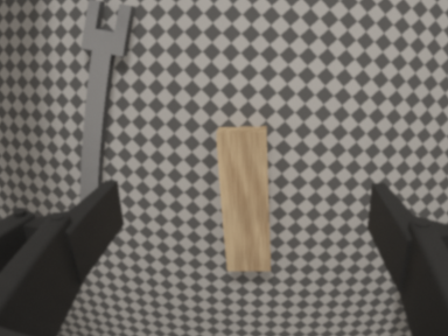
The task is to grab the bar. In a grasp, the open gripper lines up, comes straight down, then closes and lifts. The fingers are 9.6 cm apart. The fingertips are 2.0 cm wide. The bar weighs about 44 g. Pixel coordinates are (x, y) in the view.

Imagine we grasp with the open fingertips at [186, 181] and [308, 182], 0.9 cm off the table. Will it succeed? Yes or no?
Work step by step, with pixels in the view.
Way in: clear.
The fingers overlap it by 0.7 cm from their tips.
Width at the pads: 3.6 cm
Once gripped, the pads press on it head-on.
Weight: about 44 g
Center of mass: [245, 203], 1.9 cm horizontally from the middle of where it's gripped
The pads can hold that.
Answer: Yes
